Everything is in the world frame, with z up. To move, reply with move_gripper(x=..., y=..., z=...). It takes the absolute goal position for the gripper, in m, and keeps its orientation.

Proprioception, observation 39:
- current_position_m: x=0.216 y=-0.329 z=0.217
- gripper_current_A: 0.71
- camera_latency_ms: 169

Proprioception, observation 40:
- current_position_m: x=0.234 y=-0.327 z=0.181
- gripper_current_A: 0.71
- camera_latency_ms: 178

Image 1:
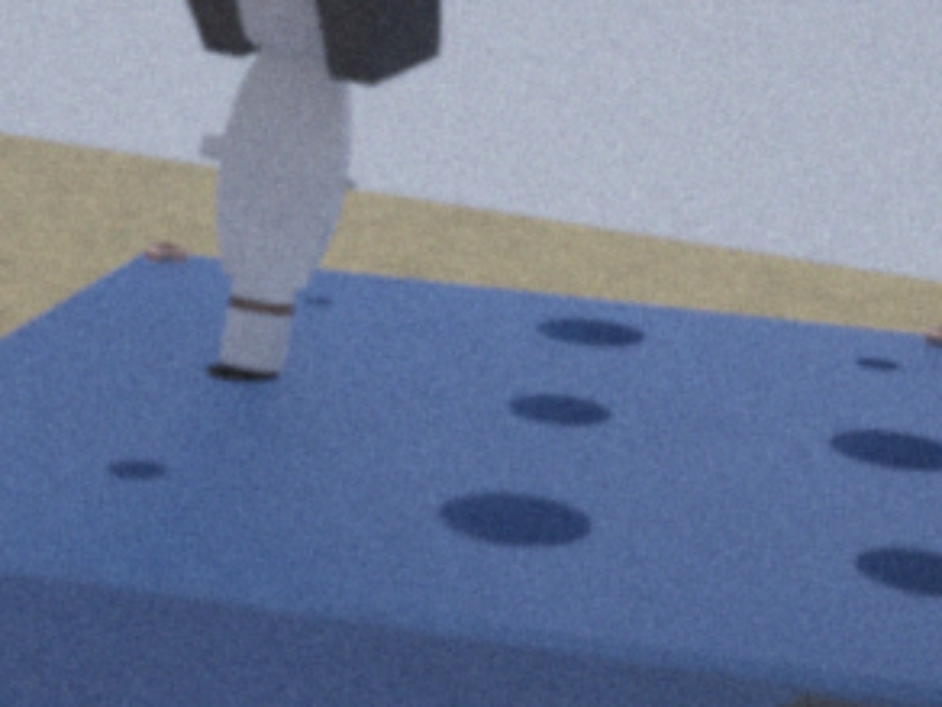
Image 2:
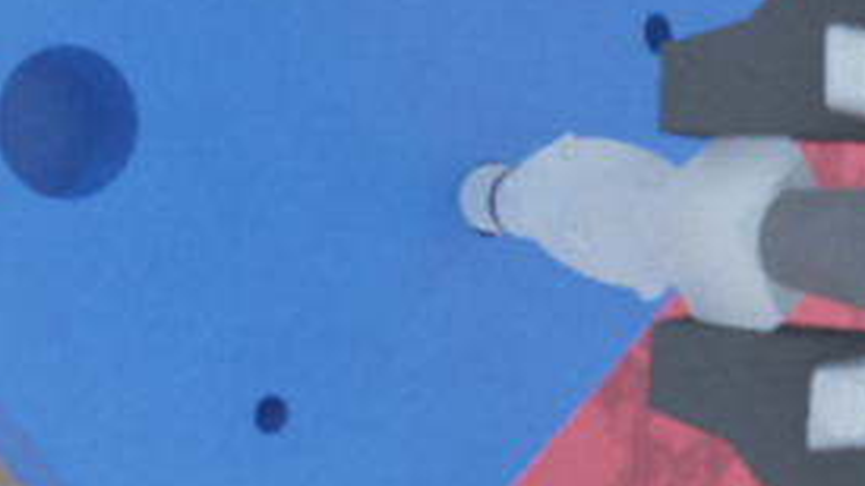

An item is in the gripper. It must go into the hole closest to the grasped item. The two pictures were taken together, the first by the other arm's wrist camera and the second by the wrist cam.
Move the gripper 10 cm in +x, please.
move_gripper(x=0.334, y=-0.327, z=0.181)

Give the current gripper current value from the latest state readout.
0.71 A
